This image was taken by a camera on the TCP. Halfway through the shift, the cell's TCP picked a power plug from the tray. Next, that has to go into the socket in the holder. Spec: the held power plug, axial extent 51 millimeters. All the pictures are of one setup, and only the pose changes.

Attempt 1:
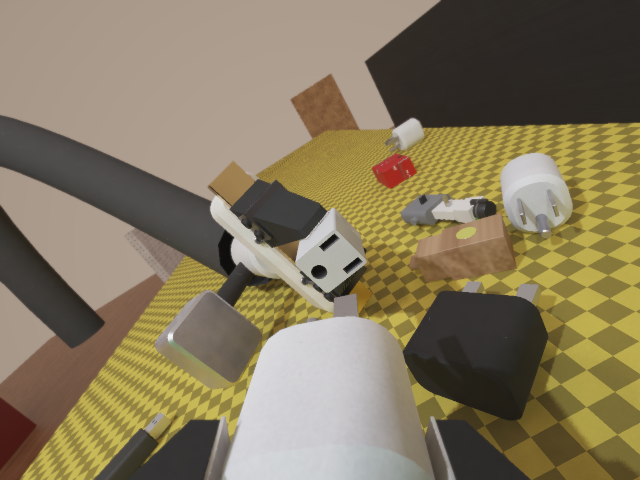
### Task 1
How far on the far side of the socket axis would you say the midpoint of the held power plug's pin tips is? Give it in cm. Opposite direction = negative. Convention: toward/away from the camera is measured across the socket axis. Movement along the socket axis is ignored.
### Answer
+0.22
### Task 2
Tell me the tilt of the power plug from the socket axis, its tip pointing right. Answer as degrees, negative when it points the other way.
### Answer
+2
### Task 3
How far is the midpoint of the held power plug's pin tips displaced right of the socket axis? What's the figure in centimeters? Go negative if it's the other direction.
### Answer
+0.05
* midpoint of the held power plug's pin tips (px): (333, 319)
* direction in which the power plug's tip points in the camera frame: [0.06, -0.37, 0.93]

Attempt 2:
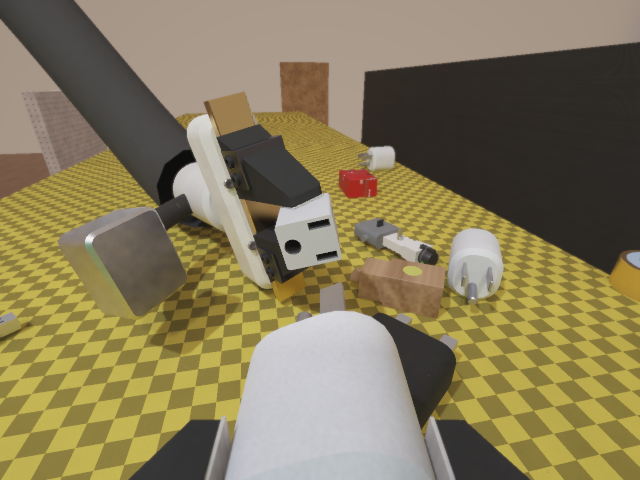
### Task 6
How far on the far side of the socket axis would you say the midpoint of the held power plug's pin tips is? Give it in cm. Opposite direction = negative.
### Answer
+0.66
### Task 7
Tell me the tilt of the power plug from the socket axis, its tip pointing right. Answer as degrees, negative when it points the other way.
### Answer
0
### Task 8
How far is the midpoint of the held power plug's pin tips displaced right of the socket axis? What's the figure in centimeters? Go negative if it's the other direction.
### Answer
+0.45
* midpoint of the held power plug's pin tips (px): (323, 310)
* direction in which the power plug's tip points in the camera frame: [-0.01, -0.45, 0.90]

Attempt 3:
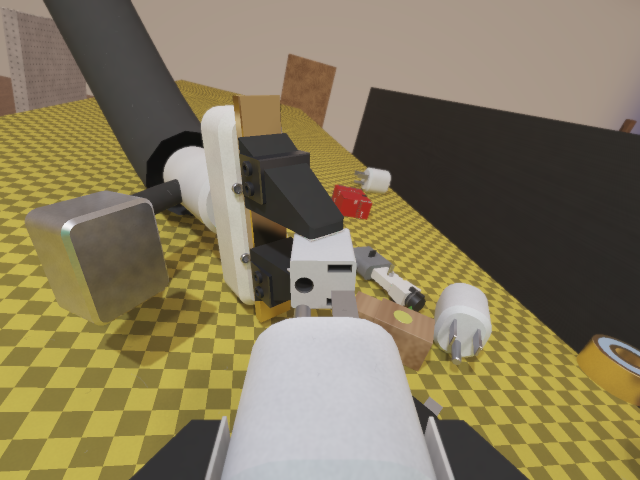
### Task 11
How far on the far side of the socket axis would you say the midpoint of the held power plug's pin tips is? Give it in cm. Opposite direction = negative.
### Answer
0.00
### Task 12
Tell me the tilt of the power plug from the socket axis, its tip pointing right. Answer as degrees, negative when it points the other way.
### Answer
0
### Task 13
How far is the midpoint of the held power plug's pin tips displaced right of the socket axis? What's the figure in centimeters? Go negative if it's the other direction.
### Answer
0.00
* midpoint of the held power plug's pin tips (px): (323, 310)
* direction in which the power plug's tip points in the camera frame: [-0.01, -0.45, 0.90]

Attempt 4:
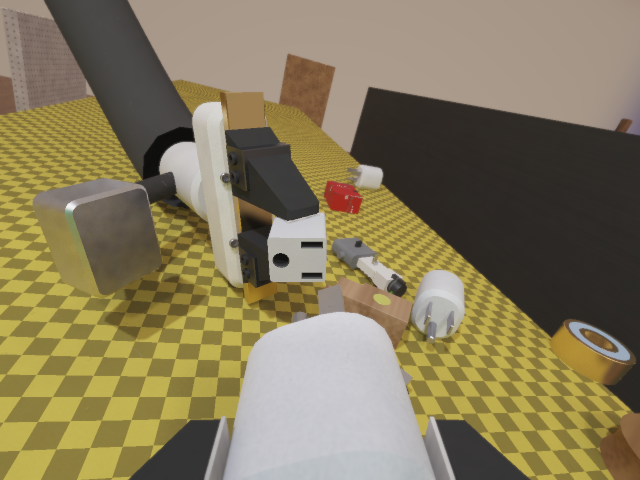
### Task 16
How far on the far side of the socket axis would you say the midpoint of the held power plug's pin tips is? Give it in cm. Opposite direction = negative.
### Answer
+0.06
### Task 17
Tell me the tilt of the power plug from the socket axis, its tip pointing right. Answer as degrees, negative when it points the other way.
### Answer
-1
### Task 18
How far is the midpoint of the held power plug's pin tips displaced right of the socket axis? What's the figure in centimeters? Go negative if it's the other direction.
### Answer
+0.78
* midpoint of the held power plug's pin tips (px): (319, 311)
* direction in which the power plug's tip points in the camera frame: [-0.03, -0.44, 0.90]

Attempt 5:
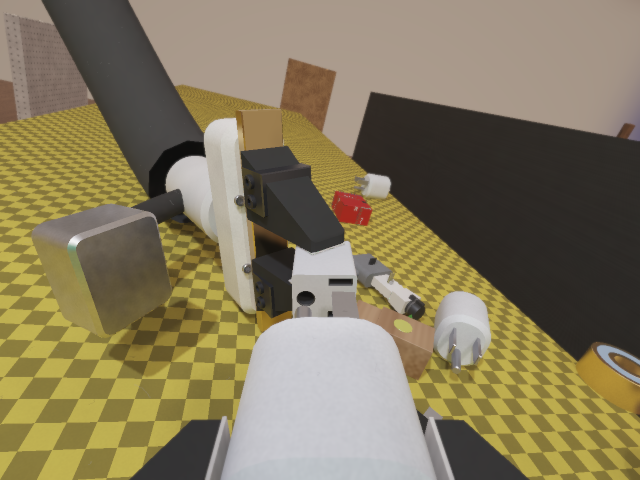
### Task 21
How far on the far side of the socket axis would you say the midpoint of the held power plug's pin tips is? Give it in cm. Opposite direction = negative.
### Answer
-0.42
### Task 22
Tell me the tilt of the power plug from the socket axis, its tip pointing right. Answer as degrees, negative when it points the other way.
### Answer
0
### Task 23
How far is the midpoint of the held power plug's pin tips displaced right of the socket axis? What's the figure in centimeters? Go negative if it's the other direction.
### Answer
-0.01
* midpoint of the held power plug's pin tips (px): (324, 311)
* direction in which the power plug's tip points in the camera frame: [0.00, -0.43, 0.90]

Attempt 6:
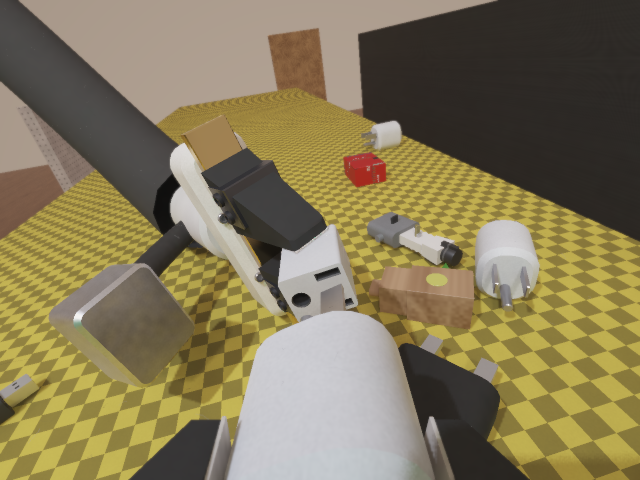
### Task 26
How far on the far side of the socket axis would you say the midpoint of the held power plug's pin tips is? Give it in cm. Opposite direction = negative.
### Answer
-0.06
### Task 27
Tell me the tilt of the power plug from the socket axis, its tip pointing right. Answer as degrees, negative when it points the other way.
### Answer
+2
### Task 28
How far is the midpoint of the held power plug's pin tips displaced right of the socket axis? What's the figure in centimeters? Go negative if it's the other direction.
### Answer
+0.18
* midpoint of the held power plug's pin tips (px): (326, 312)
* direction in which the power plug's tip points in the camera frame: [0.01, -0.42, 0.91]

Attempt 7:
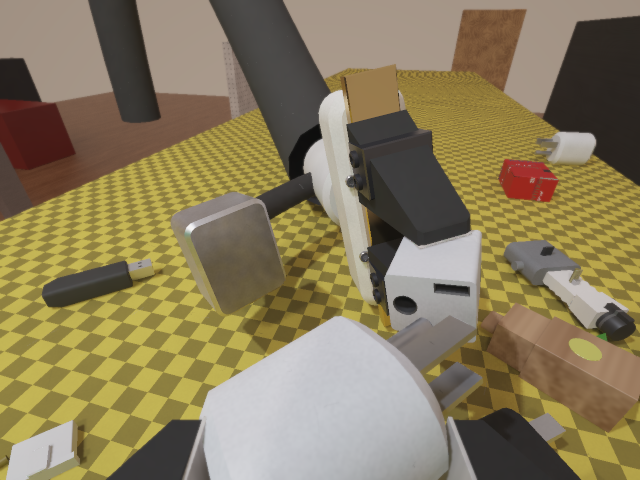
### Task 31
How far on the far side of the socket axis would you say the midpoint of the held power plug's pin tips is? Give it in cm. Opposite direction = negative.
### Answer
+0.04
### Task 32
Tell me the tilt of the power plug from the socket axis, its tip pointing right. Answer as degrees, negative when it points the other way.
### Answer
+33
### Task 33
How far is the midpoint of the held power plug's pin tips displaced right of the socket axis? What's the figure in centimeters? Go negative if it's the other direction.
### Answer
+0.51
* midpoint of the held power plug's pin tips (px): (447, 336)
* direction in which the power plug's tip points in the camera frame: [0.84, -0.40, 0.36]

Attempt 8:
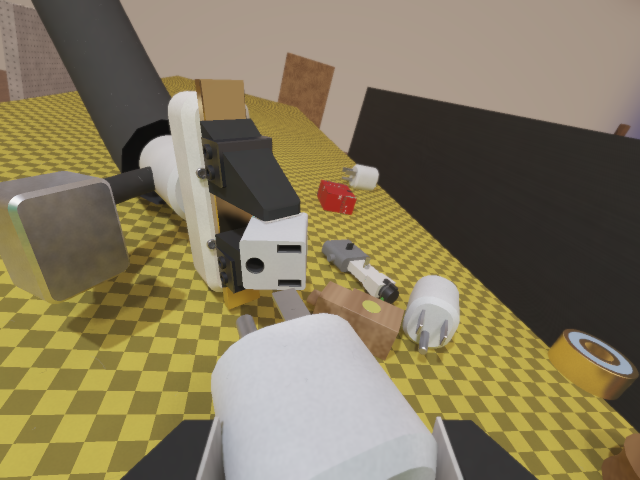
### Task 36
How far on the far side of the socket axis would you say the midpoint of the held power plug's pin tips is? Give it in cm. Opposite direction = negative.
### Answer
+0.41
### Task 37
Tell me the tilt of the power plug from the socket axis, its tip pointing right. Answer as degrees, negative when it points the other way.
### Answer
-23
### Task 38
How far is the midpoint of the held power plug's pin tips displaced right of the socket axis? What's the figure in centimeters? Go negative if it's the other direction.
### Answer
+0.09
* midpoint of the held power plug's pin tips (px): (265, 315)
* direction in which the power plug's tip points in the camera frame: [-0.40, -0.43, 0.81]
